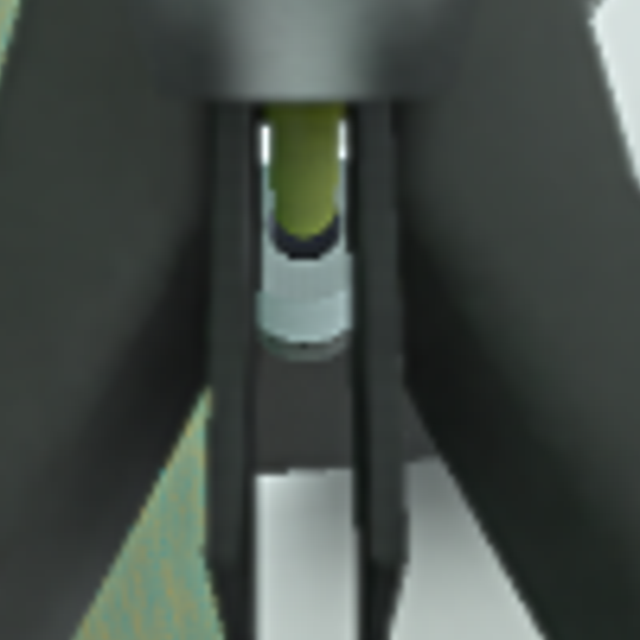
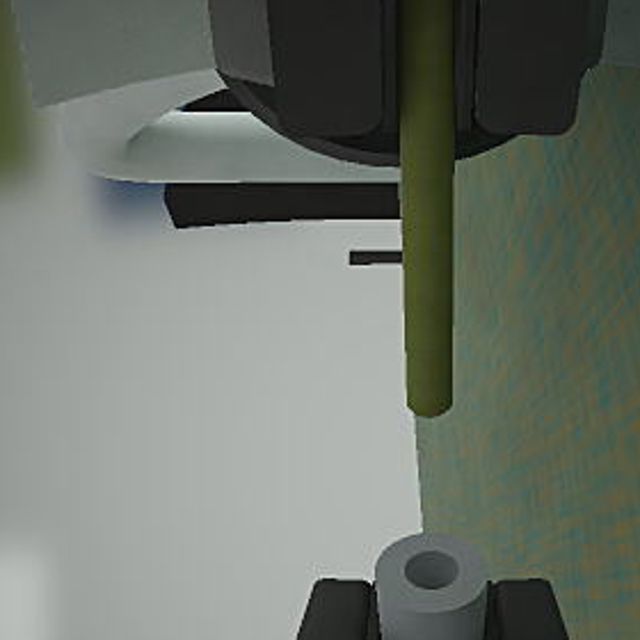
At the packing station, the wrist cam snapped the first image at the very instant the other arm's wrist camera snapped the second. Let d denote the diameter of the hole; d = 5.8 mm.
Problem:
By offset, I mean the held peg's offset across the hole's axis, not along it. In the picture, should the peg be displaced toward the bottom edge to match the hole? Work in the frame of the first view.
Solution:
No

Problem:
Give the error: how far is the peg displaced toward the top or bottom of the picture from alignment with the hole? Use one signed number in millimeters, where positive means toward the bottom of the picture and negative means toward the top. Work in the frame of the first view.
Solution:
+2.3 mm
